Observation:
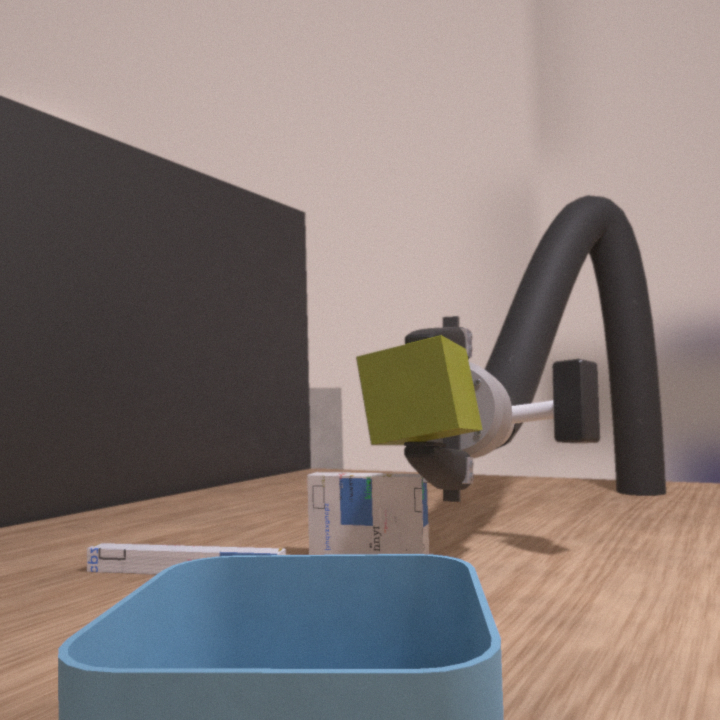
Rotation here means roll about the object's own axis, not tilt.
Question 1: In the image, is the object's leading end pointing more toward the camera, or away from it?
Toward
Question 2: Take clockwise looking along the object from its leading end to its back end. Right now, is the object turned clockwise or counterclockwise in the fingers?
Counterclockwise
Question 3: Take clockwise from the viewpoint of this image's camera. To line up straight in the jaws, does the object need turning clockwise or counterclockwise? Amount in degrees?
Clockwise, 10.6°
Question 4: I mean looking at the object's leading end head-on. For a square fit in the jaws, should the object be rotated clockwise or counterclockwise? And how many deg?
Clockwise, 10.6°
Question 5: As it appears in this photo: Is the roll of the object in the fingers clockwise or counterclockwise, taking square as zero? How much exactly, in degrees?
Counterclockwise, 10.6°
